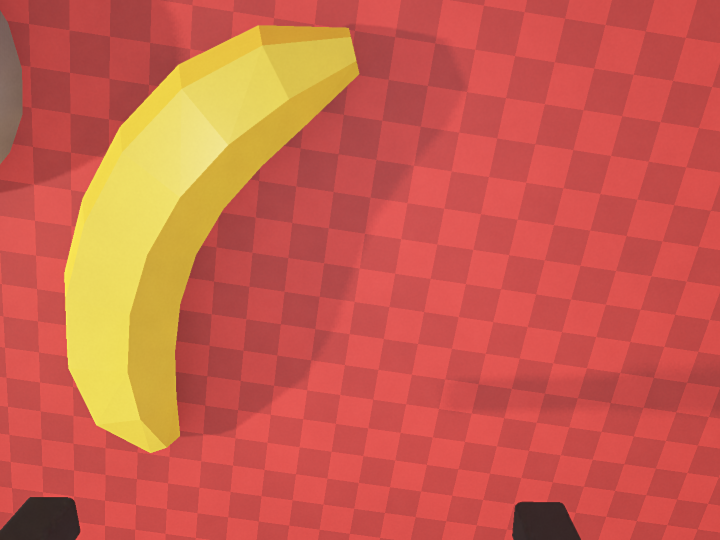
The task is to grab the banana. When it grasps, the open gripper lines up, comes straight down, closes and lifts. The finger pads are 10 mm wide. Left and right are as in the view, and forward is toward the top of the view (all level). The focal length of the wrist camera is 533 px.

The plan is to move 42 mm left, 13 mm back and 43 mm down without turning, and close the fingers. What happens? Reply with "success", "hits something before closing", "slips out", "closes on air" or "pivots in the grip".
slips out

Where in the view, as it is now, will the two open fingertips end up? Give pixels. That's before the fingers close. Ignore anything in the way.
[23, 447] and [335, 449]

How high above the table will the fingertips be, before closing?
6 mm
